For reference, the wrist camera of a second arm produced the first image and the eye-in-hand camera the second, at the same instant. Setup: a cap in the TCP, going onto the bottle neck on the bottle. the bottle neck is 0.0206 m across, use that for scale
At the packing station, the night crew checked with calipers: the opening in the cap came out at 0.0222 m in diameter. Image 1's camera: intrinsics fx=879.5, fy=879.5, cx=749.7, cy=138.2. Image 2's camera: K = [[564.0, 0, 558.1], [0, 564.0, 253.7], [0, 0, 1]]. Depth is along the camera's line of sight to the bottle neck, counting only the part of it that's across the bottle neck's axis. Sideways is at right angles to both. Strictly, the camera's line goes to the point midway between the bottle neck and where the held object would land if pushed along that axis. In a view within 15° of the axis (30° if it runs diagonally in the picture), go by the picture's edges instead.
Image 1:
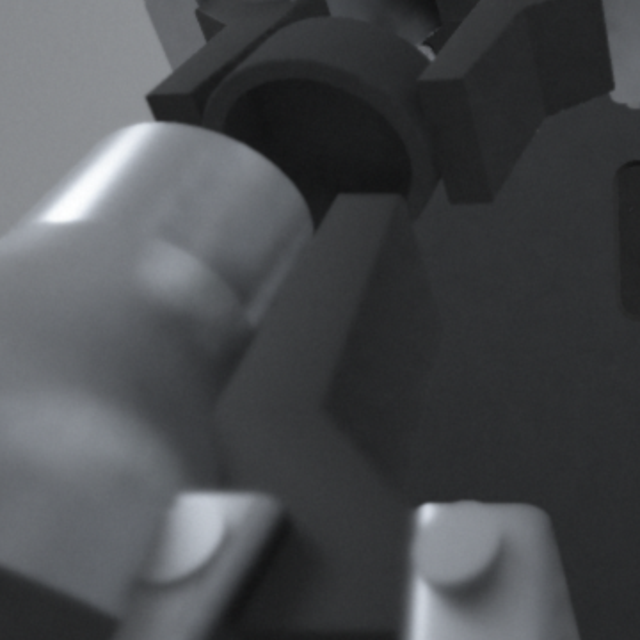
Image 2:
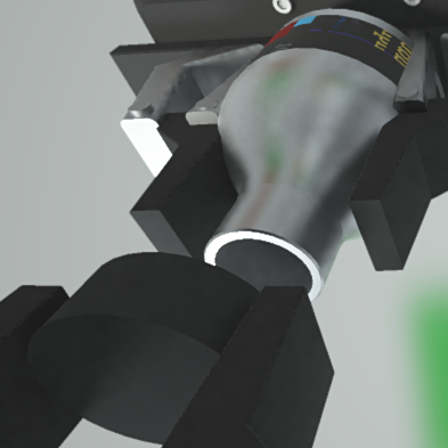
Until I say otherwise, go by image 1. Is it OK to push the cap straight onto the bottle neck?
Not yet. Tilt the cap's back end 3.1° left and 3.1° to the near side, pivoting on its leading end. Shift the cap 6.6 mm left and 6.4 mm to the near side. Then guide it straight on.
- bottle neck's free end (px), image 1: [203, 207]
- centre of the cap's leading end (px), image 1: [318, 159]
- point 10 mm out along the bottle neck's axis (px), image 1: [251, 145]
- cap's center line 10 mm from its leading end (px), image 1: [350, 117]
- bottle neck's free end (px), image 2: [264, 272]
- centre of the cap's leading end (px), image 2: [193, 322]
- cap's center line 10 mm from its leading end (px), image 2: [155, 377]
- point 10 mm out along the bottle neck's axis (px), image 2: [242, 314]
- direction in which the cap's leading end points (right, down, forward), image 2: [0.00, -0.63, 0.78]
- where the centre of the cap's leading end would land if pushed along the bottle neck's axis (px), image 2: [246, 235]
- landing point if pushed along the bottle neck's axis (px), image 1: [243, 275]
